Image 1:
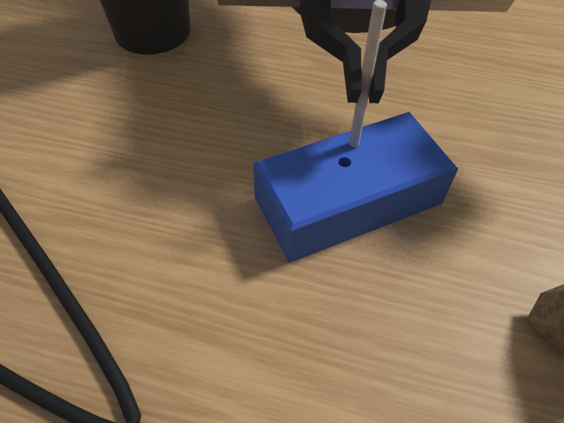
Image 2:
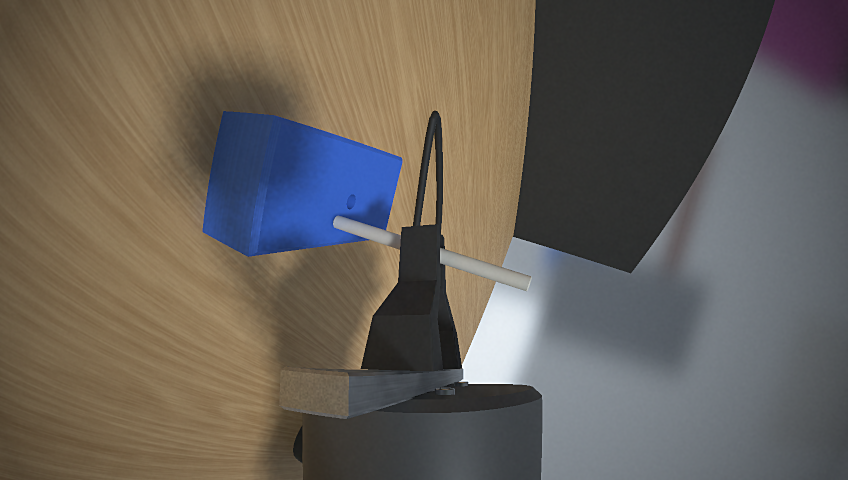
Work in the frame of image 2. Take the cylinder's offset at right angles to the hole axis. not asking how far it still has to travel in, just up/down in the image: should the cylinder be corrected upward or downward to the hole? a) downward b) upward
b

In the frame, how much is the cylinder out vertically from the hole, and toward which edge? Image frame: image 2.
9 mm, toward the bottom edge

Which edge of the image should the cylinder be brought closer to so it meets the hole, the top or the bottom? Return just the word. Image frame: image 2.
top

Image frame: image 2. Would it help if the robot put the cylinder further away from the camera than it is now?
Yes

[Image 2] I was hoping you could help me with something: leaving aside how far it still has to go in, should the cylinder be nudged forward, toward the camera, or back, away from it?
back

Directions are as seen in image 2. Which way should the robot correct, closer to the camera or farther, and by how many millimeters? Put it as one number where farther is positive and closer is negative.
+8 mm
